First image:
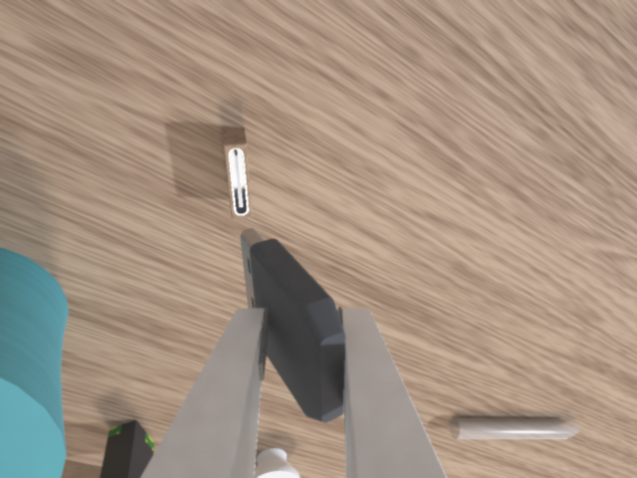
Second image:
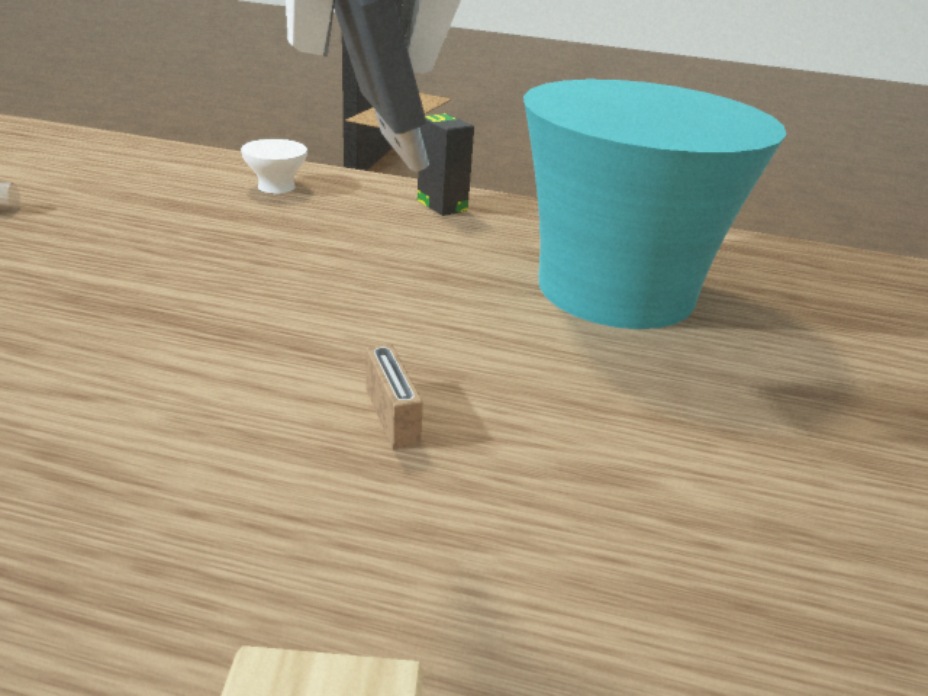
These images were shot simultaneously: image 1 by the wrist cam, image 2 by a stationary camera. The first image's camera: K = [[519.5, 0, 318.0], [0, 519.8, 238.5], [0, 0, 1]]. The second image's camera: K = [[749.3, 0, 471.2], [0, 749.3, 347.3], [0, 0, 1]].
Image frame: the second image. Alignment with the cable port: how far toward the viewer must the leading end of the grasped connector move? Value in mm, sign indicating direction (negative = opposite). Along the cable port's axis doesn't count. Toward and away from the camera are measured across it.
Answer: -9.0
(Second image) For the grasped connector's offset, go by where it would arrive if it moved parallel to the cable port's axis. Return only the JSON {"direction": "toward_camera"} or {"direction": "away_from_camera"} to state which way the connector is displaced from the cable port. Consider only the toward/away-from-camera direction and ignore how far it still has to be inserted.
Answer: {"direction": "toward_camera"}
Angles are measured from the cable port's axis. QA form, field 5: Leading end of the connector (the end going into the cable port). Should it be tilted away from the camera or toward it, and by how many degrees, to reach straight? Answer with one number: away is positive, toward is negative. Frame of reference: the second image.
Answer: -9°
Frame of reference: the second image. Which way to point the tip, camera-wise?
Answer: Toward the camera.
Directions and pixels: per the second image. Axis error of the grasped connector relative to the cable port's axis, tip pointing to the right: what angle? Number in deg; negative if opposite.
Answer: 17
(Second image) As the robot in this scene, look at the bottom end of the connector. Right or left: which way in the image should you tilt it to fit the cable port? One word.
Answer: left
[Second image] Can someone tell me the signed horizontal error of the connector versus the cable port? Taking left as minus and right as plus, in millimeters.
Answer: +1.4 mm
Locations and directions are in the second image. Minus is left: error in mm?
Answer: 1.4 mm
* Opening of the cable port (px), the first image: (238, 183)
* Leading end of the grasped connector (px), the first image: (252, 274)
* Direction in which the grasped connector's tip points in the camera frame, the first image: [-0.47, -0.44, 0.76]
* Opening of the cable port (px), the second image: (393, 372)
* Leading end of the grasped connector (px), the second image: (404, 147)
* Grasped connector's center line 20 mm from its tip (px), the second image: (379, 65)
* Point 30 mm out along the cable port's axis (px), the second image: (395, 282)
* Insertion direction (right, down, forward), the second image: [-0.08, 0.84, 0.53]
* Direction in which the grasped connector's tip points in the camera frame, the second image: [0.21, 0.73, 0.65]
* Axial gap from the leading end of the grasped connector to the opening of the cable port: 70.8 mm
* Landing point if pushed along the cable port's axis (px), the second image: (397, 390)
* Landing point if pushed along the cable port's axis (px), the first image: (240, 161)
